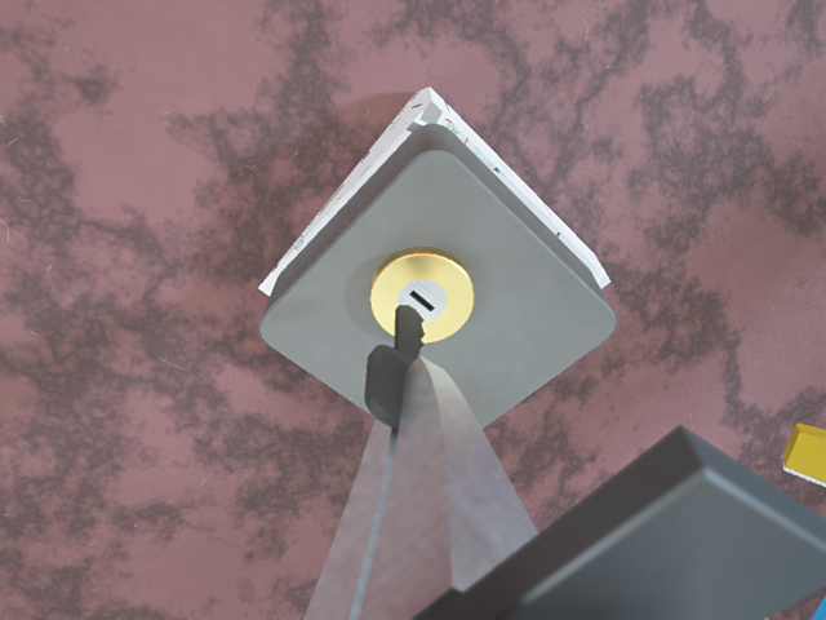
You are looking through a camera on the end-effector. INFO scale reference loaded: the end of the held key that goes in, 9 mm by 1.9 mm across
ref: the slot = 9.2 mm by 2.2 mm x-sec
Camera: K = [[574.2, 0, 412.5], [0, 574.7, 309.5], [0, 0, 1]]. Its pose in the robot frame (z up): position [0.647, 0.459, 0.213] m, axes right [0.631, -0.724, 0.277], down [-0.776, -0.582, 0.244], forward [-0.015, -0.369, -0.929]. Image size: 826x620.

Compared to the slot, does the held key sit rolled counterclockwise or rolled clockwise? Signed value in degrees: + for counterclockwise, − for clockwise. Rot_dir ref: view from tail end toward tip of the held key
8
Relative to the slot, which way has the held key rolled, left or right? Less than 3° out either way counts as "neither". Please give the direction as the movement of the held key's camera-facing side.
Left
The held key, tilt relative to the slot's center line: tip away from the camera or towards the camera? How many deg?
Towards, 2°
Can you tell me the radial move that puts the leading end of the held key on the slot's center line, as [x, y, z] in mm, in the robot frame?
[-0.3, -5.5, -0.2]
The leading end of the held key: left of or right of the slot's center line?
Left
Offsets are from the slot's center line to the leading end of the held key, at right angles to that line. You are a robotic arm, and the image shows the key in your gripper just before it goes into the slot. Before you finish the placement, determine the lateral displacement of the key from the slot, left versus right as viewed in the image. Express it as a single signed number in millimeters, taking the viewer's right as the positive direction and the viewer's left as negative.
-4 mm
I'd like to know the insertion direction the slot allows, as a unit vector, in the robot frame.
[0.40, 0.00, -0.92]
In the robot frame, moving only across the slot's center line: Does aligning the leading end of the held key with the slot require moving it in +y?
No
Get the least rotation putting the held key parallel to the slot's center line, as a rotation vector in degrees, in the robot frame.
[-1, 1, -1]
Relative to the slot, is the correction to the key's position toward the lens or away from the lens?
Away from the lens
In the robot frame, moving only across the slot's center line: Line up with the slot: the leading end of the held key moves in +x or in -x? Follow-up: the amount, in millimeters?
0 mm
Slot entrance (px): [422, 301]
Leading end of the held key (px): [409, 309]
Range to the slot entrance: 17.4 cm
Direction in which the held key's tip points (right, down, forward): [-0.01, -0.55, 0.83]
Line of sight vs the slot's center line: 31°
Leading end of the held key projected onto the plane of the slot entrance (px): [409, 289]
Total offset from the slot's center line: 6 mm
